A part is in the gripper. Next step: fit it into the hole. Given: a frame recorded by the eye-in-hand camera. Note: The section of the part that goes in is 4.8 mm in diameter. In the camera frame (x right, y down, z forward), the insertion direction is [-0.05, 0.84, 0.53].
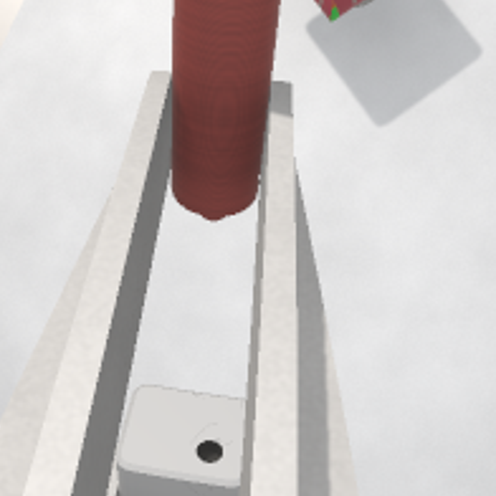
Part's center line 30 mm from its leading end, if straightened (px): [224, 42]
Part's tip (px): [213, 211]
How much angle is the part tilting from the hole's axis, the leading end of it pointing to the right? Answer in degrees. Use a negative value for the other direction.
0.0
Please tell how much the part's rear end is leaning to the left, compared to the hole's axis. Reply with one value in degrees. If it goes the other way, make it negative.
0.0
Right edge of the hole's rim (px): [222, 452]
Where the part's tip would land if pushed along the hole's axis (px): [198, 427]
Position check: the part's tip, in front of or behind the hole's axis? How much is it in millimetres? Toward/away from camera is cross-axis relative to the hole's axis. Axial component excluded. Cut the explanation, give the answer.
Behind, 5.8 mm
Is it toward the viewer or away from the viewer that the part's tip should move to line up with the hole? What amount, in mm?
Toward, 5.8 mm
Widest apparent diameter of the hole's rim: 26 px
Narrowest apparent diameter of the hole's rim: 21 px
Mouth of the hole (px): [209, 451]
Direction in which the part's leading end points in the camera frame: [-0.05, 0.84, 0.53]
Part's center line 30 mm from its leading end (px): [224, 42]
